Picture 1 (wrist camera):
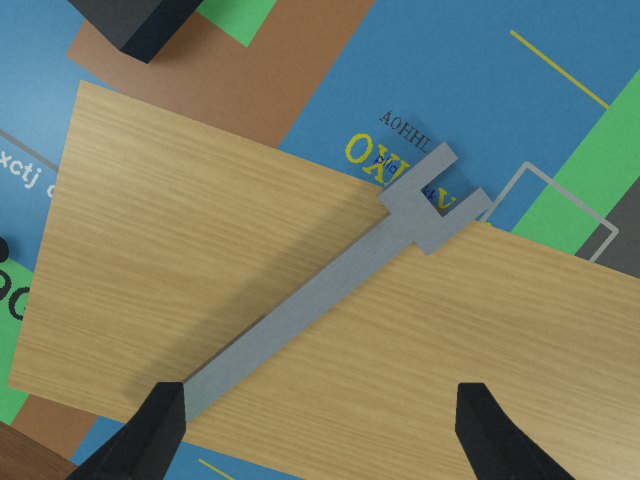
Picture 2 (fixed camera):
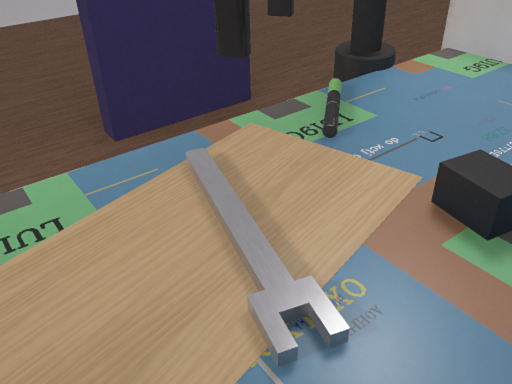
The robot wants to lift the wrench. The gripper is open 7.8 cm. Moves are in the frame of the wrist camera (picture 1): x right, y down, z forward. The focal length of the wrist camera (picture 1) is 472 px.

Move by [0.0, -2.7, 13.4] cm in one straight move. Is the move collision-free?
Yes

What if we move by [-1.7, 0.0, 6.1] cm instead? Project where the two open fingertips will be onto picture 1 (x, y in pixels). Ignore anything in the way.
[185, 355] and [373, 356]

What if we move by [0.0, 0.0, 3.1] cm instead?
[210, 375] and [430, 376]

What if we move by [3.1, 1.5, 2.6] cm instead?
[298, 422] and [525, 423]
